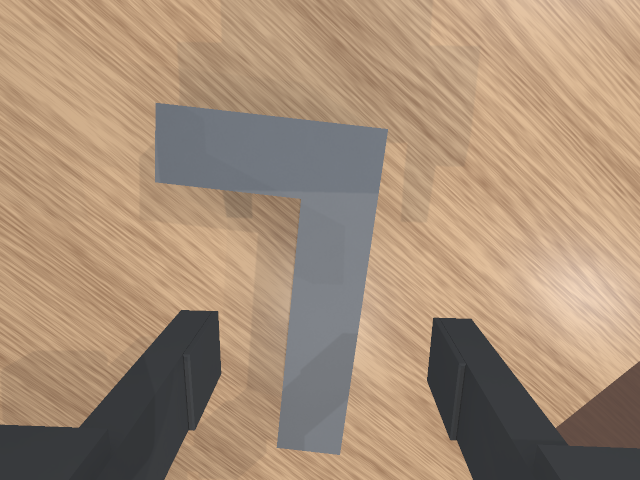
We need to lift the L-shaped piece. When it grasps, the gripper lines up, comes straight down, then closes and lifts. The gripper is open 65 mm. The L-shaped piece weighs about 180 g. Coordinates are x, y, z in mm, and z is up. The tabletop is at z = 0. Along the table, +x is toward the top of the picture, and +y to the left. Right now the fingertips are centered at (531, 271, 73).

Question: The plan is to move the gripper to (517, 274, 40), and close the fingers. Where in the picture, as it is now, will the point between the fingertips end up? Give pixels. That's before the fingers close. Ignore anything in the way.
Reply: (319, 335)

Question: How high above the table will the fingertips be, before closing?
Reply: 40 mm

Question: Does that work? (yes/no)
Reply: no

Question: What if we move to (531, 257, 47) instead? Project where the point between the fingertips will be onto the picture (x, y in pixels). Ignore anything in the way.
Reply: (363, 311)

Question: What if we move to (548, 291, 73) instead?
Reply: (257, 293)
